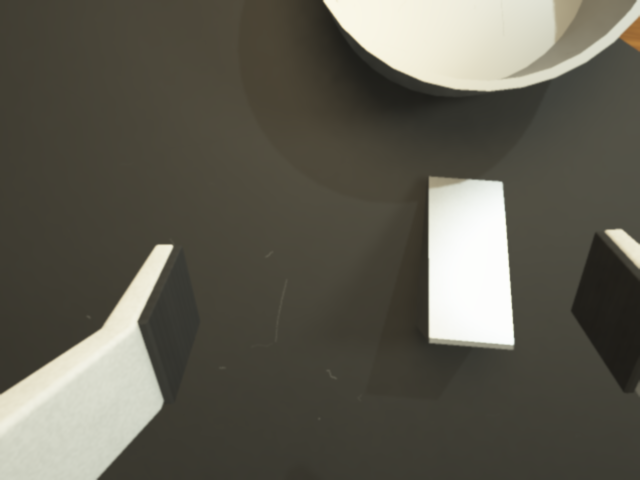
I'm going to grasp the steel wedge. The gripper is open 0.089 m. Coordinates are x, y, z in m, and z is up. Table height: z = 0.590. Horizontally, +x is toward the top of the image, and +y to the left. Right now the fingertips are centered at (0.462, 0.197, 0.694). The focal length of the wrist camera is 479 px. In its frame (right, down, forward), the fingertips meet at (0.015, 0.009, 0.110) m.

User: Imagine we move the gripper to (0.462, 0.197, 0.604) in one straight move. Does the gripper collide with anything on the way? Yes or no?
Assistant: Yes
